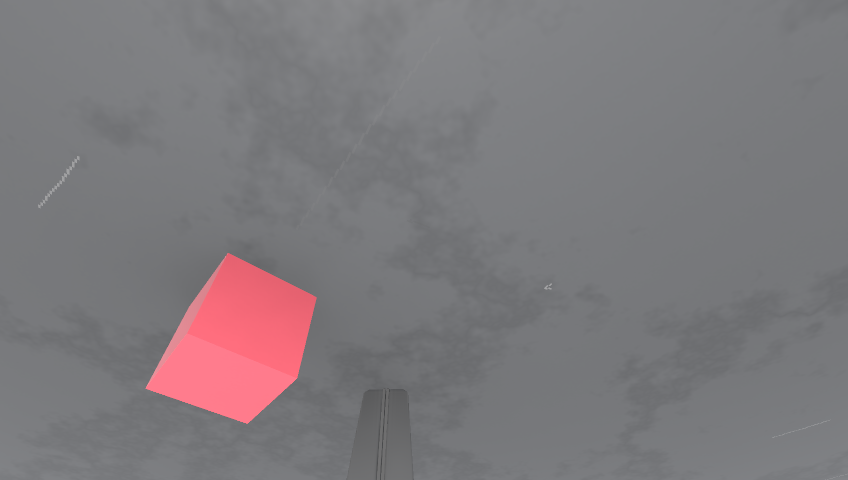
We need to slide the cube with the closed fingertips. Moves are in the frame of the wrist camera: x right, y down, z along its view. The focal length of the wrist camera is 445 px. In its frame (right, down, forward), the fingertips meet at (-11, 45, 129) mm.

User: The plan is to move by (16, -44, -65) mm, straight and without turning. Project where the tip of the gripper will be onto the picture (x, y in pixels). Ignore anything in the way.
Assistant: (458, 242)

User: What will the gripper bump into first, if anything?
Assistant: Nothing
